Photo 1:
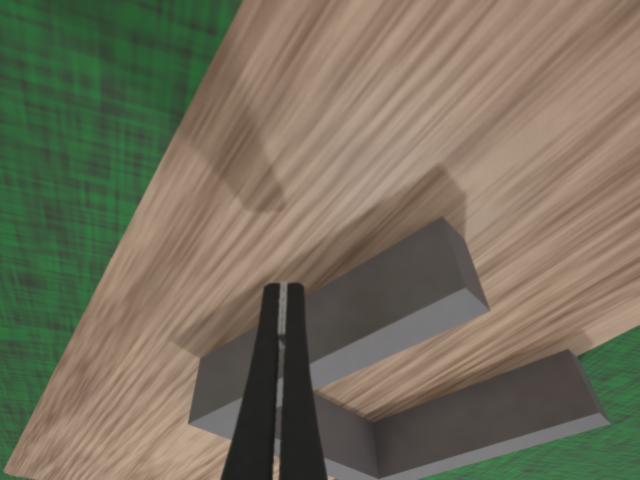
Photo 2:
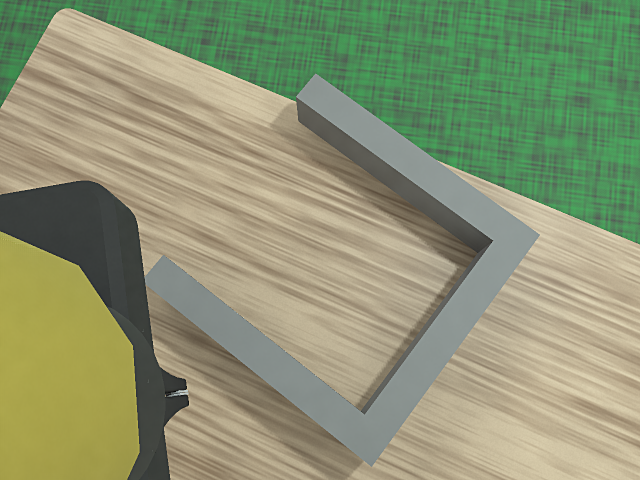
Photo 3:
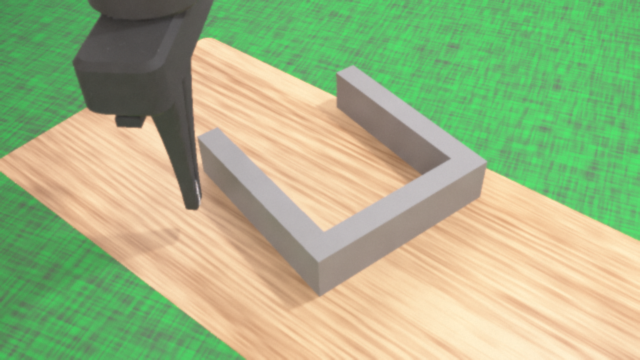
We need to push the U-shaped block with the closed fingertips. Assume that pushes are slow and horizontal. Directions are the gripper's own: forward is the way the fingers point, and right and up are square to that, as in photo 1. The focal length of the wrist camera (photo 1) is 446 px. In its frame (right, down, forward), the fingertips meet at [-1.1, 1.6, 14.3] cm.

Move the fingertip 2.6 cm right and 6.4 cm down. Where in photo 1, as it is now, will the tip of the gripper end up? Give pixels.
[355, 384]

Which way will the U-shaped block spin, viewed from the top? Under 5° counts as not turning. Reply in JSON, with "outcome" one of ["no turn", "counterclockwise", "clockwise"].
{"outcome": "no turn"}
